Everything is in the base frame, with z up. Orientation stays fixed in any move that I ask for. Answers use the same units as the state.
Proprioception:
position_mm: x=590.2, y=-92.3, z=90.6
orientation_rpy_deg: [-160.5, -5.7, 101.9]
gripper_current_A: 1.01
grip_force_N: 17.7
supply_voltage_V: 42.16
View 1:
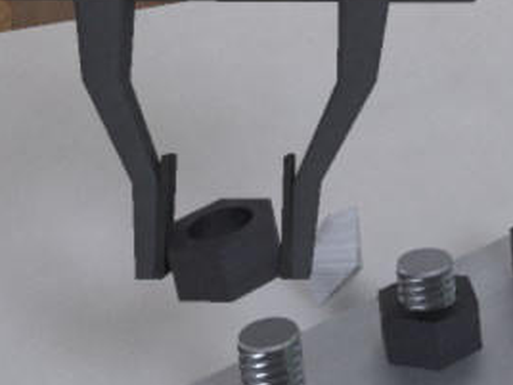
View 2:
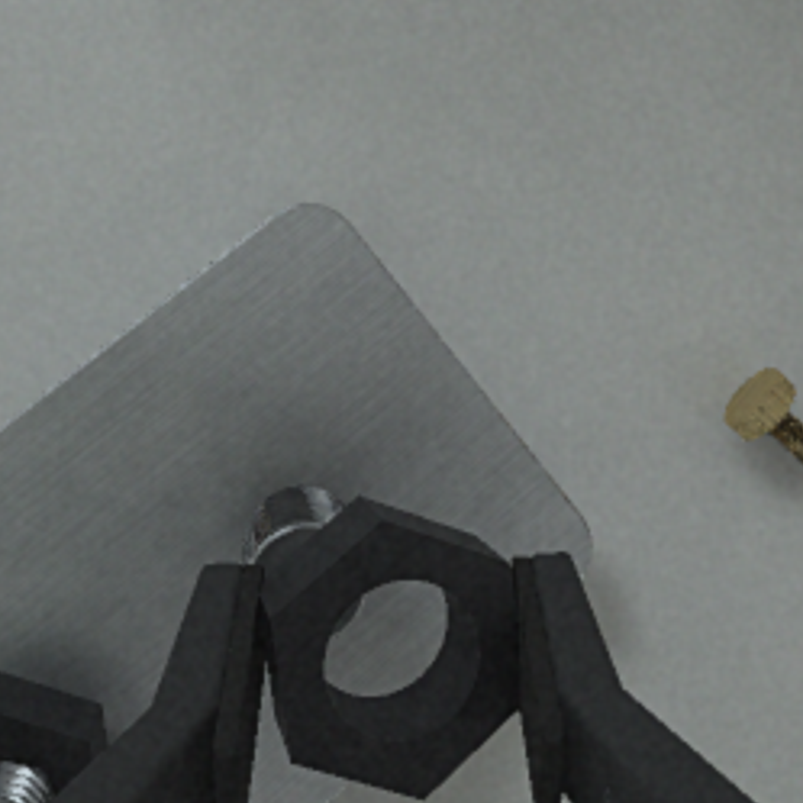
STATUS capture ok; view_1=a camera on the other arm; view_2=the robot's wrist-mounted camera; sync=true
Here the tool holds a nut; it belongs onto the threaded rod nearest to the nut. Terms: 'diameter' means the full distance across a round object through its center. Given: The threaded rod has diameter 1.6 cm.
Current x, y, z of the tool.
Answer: x=590.2, y=-92.3, z=90.6
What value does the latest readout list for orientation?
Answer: [-160.5, -5.7, 101.9]
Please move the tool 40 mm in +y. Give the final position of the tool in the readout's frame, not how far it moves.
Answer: x=590.2, y=-52.3, z=90.6
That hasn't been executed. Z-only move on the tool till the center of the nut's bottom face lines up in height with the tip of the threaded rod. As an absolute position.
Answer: x=590.2, y=-92.3, z=74.7
